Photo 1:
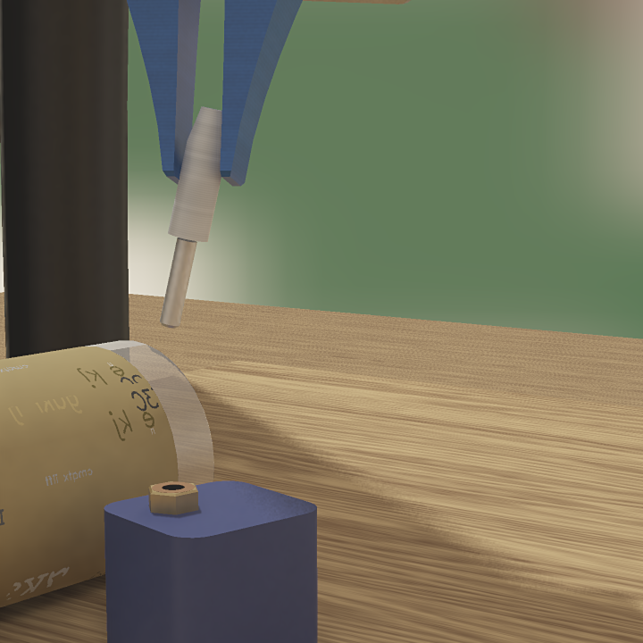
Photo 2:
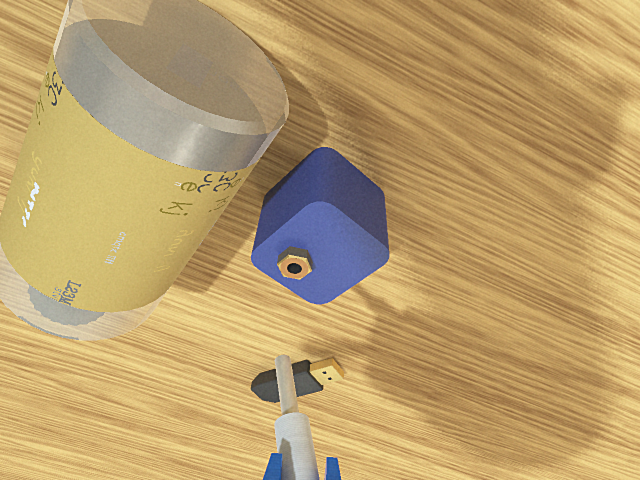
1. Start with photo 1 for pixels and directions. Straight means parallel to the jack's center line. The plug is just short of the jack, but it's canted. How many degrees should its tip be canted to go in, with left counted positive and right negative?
-13°
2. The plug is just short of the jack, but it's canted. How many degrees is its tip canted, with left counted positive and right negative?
+13°
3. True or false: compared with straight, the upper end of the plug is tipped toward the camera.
True
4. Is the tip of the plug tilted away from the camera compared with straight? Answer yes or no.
yes
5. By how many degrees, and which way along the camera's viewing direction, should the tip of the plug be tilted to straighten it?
2° toward the camera
